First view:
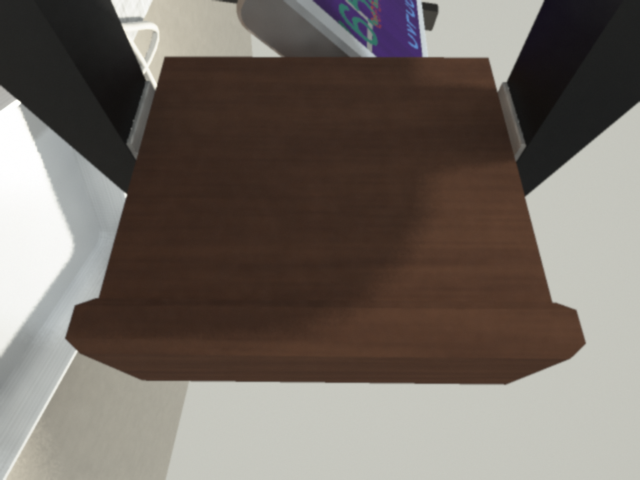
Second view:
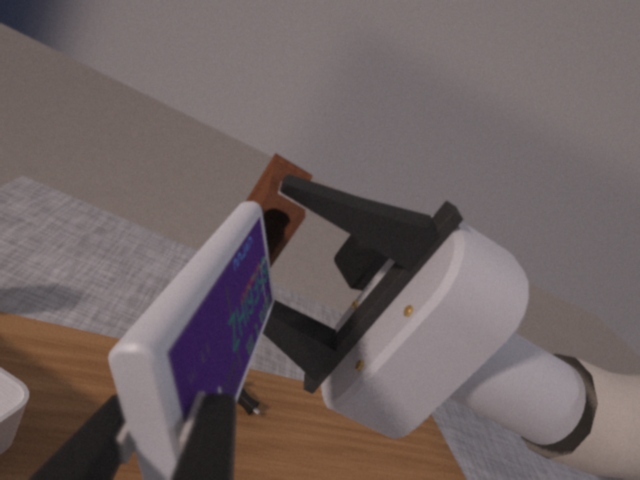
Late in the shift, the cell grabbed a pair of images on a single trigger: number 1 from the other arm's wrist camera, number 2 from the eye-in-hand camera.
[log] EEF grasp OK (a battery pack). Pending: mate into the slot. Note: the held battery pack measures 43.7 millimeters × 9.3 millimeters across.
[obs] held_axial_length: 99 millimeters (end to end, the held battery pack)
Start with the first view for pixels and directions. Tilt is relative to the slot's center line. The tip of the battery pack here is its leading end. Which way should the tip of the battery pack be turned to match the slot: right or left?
Right
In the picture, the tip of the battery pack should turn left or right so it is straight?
right
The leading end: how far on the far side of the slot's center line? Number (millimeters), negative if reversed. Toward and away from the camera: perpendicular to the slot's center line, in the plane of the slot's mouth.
0
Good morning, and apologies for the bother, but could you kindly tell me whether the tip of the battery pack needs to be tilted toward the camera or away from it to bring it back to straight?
Away
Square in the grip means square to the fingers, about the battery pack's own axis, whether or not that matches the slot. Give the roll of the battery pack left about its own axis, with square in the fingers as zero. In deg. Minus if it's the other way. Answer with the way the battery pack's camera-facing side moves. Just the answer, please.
-6
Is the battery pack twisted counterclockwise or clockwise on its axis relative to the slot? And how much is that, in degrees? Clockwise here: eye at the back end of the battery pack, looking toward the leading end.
39° counterclockwise
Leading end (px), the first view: [346, 80]
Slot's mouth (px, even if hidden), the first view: [325, 97]
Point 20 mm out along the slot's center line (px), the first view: [326, 24]
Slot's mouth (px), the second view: [253, 256]
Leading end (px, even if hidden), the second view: [257, 255]
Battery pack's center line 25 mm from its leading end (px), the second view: [241, 282]
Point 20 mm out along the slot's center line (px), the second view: [246, 284]
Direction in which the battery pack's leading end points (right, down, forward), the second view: [0.08, -0.34, 0.94]
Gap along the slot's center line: 4 mm
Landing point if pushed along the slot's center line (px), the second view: [258, 249]
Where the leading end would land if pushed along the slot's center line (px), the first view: [346, 97]
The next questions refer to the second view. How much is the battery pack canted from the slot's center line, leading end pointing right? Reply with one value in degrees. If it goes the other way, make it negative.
7
